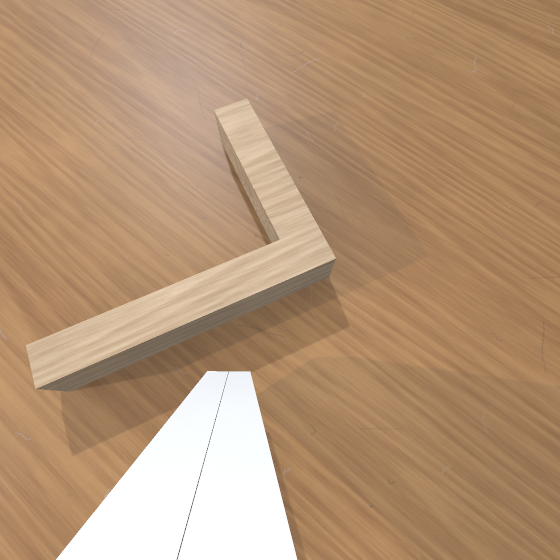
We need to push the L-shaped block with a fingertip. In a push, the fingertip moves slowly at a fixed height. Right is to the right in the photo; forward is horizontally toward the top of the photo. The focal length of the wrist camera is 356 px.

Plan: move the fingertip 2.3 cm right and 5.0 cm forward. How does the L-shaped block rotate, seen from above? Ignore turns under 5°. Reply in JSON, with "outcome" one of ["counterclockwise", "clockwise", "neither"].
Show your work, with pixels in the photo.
The push goes from (230, 386) to (293, 257).
In the photo, it goes mostly up.
The center of mass is at (222, 253).
The push's line passes right of the center of mass.
Pushing up, right of the center of mass, turns it counterclockwise.
Answer: {"outcome": "counterclockwise"}

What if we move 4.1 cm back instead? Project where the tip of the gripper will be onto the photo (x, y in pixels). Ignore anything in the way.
(224, 521)

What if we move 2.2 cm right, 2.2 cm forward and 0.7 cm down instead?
(291, 329)

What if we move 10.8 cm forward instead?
(241, 138)
